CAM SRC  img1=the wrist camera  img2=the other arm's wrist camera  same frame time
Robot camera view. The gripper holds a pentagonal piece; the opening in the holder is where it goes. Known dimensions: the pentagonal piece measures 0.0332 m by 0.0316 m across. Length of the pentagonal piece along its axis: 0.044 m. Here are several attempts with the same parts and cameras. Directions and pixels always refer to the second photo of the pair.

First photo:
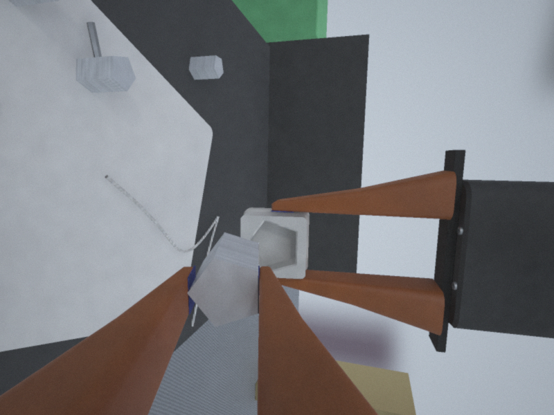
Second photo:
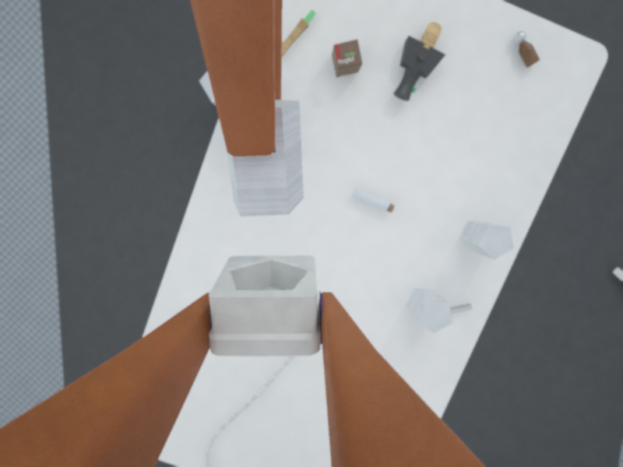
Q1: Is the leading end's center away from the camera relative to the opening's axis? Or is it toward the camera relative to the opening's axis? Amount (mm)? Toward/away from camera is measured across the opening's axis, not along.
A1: 20 mm away
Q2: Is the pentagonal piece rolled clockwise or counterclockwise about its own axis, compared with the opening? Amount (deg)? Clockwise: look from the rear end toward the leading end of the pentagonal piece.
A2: 0 degrees
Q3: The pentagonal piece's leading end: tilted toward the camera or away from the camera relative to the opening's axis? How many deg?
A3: 8 degrees away
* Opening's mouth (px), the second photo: (268, 273)
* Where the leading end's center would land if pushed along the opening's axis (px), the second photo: (269, 256)
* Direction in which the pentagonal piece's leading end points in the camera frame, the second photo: [0.03, 0.90, 0.43]
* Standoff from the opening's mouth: 26 mm

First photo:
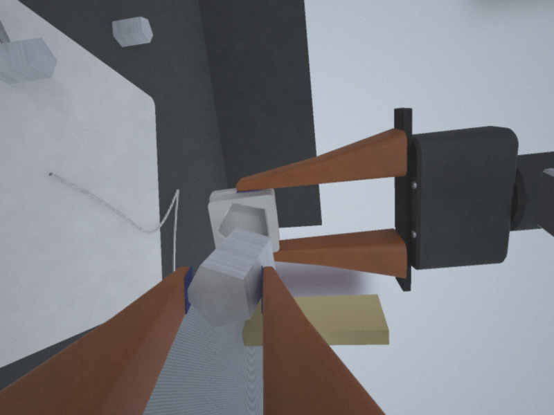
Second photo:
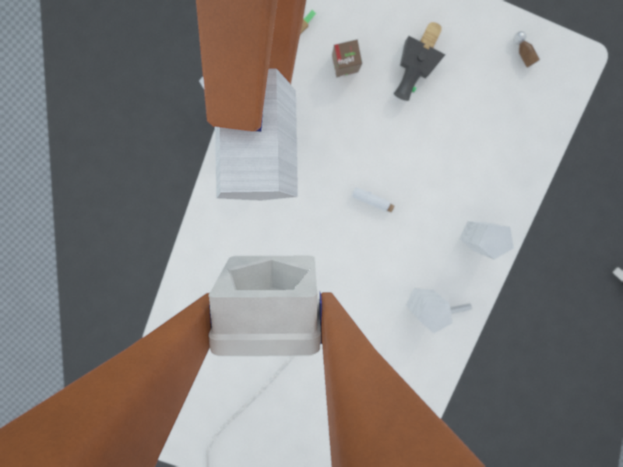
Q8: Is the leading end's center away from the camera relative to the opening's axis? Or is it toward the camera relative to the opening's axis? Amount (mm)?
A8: 3 mm toward
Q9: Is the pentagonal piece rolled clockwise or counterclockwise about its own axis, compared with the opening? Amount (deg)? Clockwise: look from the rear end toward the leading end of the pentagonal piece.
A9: 0 degrees
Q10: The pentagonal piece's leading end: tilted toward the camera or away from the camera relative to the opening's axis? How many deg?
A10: 19 degrees toward
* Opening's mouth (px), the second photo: (268, 273)
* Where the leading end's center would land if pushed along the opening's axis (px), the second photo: (259, 277)
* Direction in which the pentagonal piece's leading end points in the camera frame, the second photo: [0.02, 1.00, -0.01]
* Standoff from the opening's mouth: 35 mm

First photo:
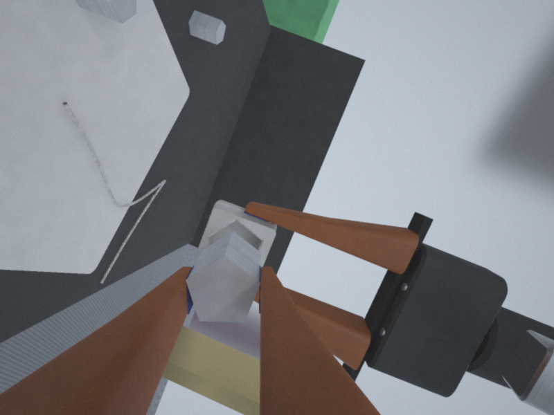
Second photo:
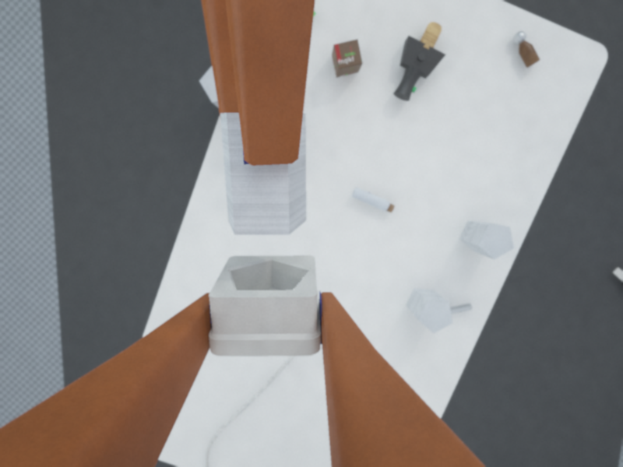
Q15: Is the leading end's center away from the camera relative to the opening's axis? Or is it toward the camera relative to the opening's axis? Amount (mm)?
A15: 0 mm
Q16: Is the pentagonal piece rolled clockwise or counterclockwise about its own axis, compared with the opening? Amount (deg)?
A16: 0 degrees
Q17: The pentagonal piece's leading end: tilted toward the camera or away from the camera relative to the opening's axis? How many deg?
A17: 0 degrees
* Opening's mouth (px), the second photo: (268, 273)
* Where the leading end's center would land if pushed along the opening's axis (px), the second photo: (267, 273)
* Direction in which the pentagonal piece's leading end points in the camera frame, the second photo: [0.00, 0.95, 0.30]
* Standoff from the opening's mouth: 22 mm

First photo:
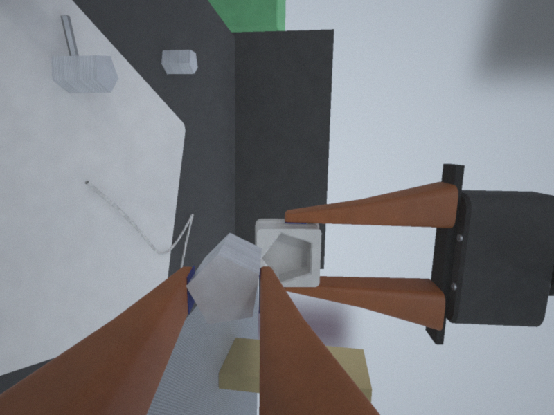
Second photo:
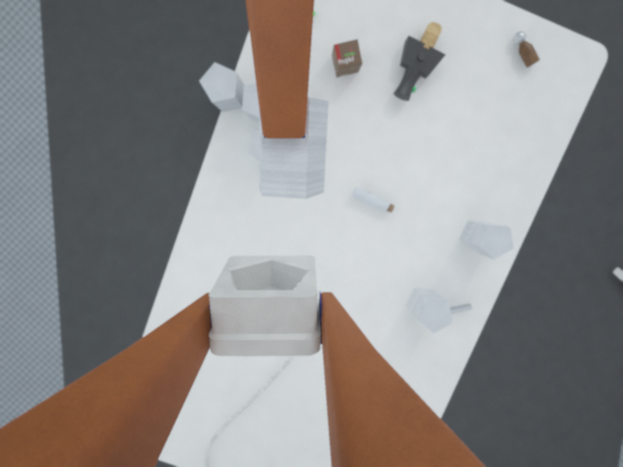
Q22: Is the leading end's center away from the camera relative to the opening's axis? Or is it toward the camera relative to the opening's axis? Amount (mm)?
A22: 33 mm away
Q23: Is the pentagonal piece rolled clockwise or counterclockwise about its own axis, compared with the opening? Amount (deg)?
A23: 8 degrees clockwise
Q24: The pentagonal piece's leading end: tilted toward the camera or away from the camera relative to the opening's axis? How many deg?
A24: 1 degree toward
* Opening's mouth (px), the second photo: (268, 273)
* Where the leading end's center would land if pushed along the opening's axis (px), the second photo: (290, 246)
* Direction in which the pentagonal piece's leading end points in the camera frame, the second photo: [-0.04, 0.96, 0.28]
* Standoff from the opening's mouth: 28 mm

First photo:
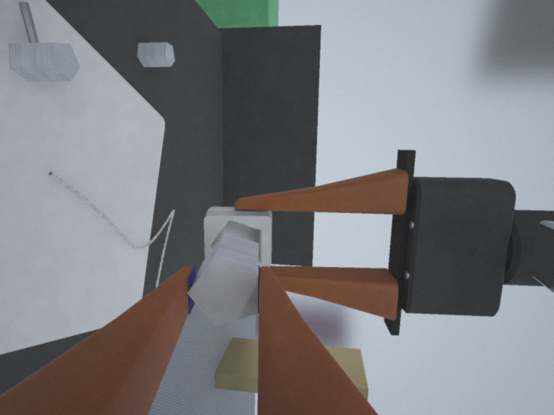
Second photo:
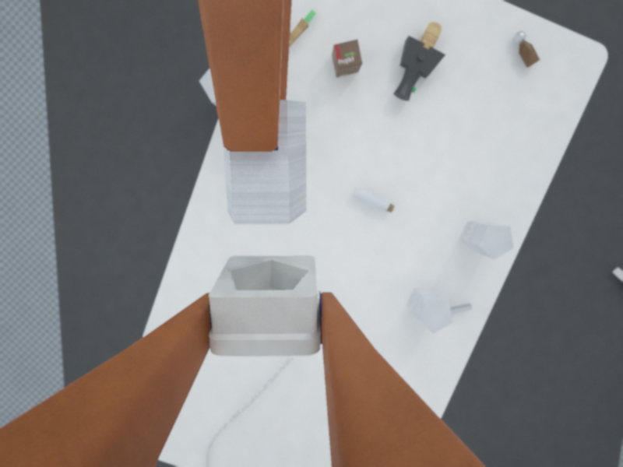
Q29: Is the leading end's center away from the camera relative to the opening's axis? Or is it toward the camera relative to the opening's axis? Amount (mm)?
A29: 0 mm
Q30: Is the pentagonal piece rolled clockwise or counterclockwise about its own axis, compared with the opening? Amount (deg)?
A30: 0 degrees
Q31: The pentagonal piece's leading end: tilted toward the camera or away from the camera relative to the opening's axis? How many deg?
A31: 0 degrees
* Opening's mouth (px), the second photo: (268, 273)
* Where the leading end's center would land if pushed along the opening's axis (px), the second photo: (268, 273)
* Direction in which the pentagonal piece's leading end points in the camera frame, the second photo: [0.00, 0.95, 0.30]
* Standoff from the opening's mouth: 26 mm

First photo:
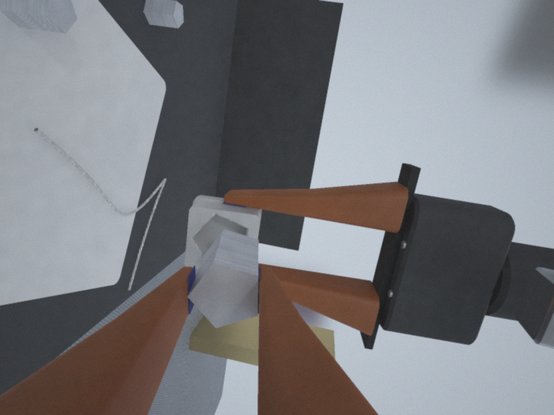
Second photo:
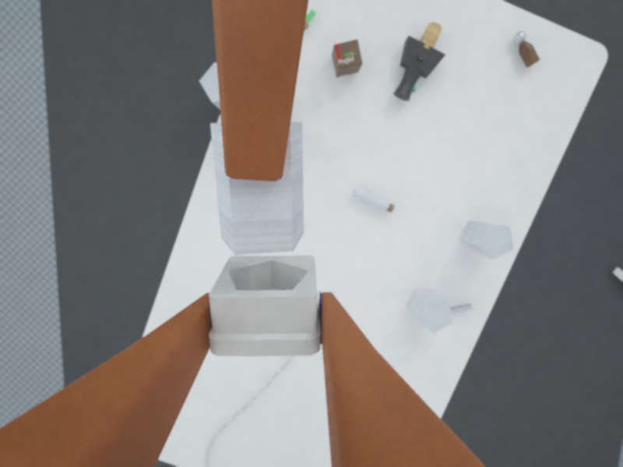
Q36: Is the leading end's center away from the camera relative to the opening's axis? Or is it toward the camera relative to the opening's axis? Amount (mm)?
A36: 10 mm toward
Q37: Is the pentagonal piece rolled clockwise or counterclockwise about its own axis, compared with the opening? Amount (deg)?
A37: 8 degrees counterclockwise
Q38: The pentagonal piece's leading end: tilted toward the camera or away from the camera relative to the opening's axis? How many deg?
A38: 1 degree away
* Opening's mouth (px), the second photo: (268, 273)
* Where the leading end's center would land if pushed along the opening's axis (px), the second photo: (265, 283)
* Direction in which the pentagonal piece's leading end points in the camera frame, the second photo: [0.01, 0.95, 0.32]
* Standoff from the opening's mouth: 19 mm
